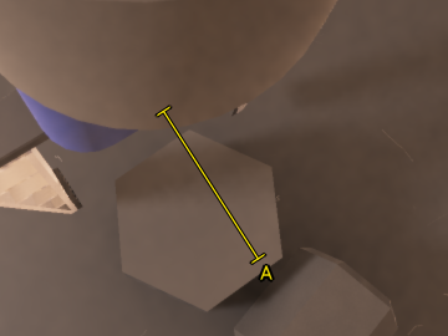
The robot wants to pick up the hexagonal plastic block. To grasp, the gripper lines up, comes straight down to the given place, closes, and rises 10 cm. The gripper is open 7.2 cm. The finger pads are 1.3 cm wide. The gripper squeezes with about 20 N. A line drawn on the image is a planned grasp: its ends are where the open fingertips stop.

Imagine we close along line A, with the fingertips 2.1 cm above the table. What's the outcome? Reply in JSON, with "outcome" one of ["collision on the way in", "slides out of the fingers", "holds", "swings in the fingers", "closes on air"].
{"outcome": "collision on the way in"}
